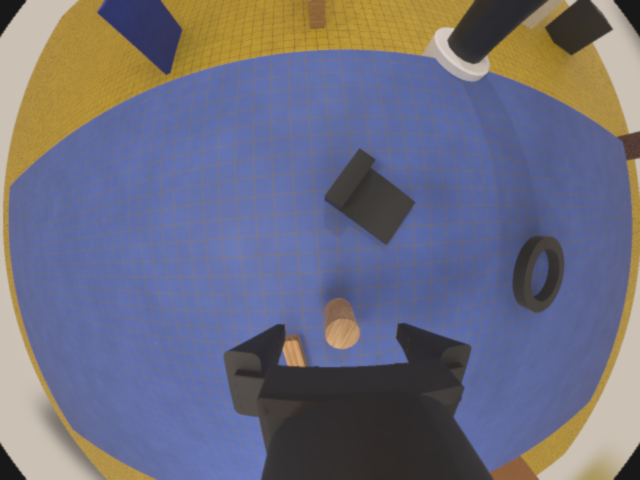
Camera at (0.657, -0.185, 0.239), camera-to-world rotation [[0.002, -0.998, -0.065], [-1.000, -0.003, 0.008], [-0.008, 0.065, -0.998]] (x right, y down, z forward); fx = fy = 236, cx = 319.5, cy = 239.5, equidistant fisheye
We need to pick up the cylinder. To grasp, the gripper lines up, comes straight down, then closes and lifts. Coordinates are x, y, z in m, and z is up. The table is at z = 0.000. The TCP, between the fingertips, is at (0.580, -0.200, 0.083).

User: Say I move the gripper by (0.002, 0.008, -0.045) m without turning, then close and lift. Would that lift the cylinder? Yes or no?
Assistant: No
